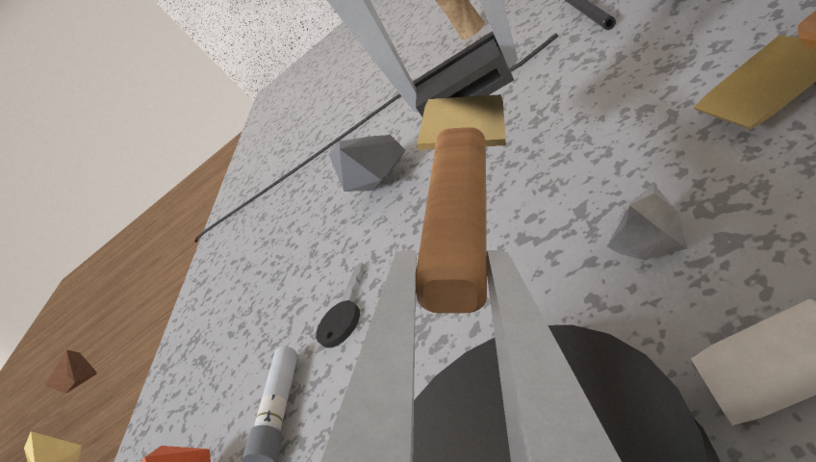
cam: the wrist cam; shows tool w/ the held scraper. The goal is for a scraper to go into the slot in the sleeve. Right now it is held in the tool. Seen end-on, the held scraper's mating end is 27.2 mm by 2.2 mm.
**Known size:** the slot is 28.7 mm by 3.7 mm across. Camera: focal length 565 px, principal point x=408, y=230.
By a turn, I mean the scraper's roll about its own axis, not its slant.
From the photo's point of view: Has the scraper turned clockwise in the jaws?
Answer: no
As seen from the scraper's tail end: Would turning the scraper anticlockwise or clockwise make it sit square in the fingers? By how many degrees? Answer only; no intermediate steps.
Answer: clockwise, 5.7°
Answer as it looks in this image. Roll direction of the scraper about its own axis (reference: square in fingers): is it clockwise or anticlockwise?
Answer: anticlockwise
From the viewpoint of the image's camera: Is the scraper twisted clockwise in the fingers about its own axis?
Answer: no
